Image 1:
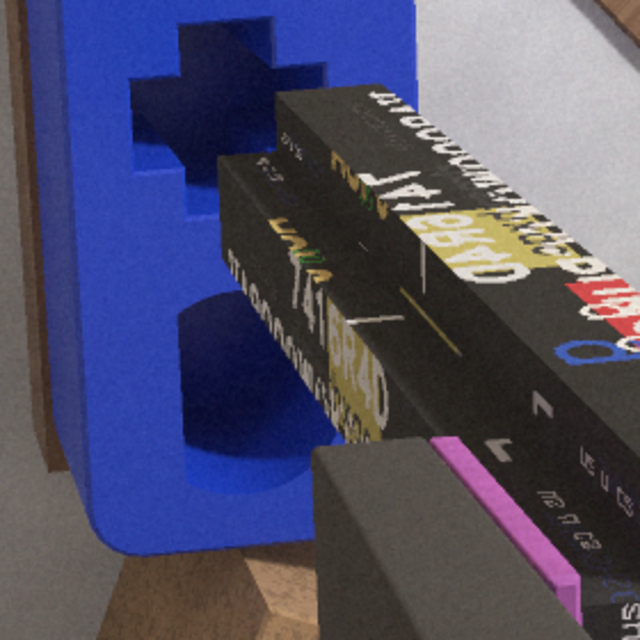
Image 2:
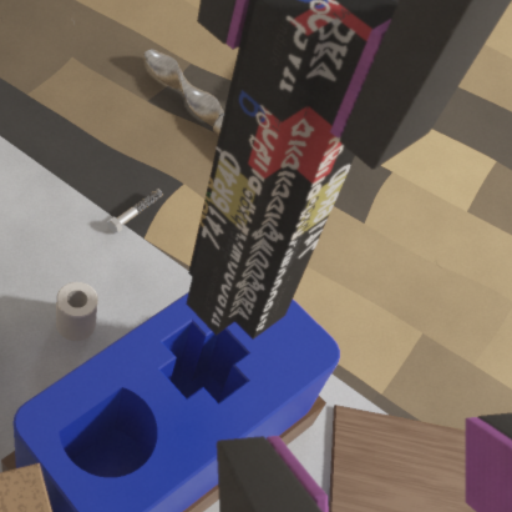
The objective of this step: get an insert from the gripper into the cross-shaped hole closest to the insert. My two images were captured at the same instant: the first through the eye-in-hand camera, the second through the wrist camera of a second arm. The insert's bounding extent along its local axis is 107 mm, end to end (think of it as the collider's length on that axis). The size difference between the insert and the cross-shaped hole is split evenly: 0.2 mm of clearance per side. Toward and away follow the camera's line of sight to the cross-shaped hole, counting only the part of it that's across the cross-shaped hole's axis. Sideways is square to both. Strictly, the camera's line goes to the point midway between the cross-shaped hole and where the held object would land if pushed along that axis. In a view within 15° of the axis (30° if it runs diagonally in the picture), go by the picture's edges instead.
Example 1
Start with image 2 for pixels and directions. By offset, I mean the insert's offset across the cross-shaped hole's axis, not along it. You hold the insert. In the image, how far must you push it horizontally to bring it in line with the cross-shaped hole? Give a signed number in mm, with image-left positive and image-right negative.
+2.4 mm
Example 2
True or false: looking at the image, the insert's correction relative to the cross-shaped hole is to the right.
False
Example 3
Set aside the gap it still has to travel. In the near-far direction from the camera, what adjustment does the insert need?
Move it farther from the camera.
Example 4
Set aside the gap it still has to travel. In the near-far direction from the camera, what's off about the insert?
It's too near the camera.
